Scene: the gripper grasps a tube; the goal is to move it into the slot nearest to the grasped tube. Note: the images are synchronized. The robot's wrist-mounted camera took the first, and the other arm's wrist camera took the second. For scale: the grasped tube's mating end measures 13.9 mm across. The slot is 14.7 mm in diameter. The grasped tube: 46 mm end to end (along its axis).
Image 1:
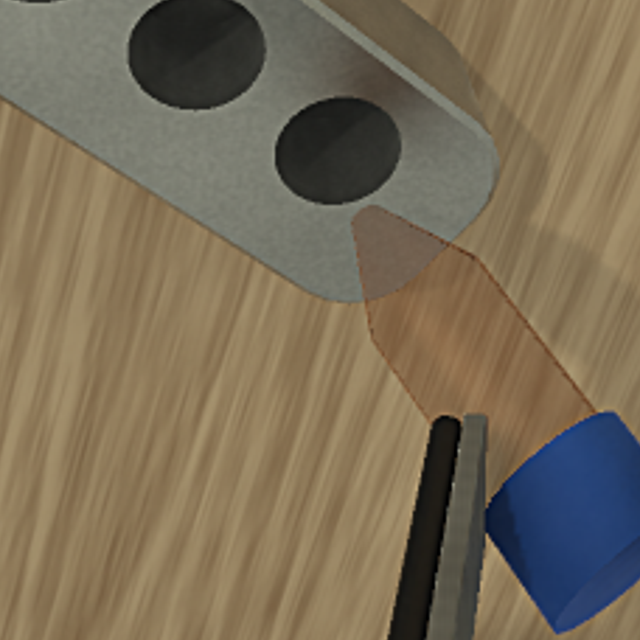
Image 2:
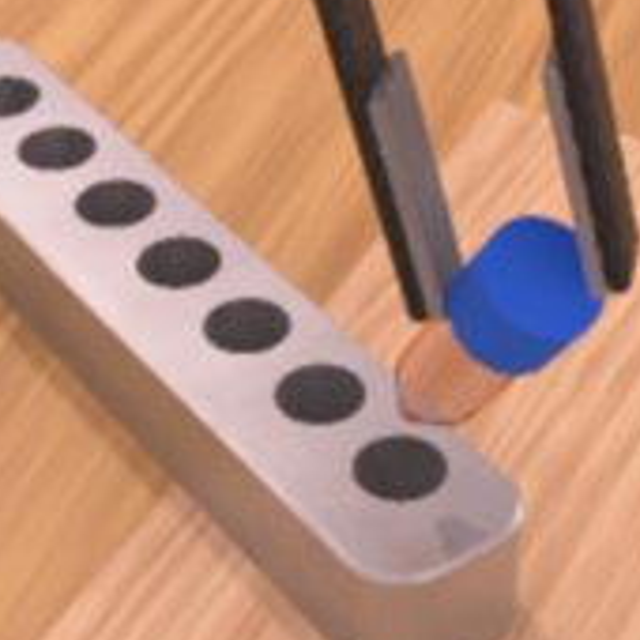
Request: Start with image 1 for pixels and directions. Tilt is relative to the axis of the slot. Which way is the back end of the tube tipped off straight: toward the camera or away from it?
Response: The back end is tipped away from the camera.

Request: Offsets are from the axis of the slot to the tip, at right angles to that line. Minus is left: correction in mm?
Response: -1.5 mm

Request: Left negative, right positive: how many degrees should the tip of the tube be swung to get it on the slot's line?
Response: 21.4°

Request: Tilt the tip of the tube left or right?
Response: Right

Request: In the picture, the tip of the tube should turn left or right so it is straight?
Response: right

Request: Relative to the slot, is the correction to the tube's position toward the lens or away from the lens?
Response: Toward the lens

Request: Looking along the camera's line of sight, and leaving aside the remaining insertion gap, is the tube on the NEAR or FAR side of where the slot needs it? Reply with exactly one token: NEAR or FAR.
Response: FAR

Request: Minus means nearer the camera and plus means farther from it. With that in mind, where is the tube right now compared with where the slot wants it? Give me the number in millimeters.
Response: +1.0 mm
